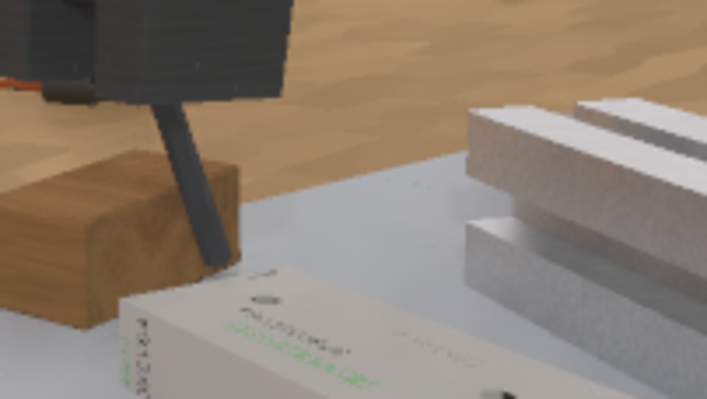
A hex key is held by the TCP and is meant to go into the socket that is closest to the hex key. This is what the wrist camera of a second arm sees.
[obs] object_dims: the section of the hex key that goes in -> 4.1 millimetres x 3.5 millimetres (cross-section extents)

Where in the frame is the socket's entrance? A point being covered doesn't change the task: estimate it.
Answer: (266, 300)
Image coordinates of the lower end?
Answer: (218, 262)
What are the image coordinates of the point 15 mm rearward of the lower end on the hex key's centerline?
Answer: (185, 162)
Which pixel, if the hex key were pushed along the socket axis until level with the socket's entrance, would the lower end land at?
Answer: (219, 315)
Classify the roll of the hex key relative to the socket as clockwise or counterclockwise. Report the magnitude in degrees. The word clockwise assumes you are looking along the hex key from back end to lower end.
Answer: Can't tell exactly from this view: probably between 44° clockwise and 10° counterclockwise. A closer look or another angle would help.
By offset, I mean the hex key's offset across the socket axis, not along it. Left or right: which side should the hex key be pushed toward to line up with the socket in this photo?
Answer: right
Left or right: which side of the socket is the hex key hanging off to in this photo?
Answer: left
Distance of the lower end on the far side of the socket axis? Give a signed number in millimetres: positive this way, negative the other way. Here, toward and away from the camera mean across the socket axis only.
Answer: -7.6
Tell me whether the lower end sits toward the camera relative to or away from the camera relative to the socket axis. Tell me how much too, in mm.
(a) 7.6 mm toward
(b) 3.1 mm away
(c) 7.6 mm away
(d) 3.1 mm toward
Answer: a
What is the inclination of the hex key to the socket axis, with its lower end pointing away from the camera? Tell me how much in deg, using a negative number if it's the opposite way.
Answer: 5
